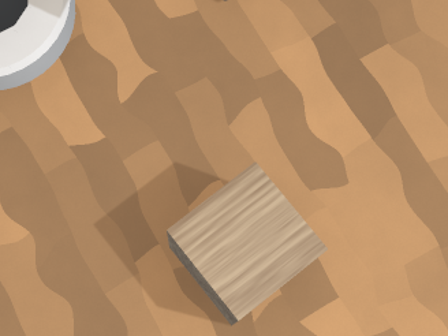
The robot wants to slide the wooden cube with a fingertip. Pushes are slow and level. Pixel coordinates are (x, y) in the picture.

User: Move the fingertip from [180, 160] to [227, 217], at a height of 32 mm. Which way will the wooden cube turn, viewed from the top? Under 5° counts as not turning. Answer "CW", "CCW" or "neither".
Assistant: neither
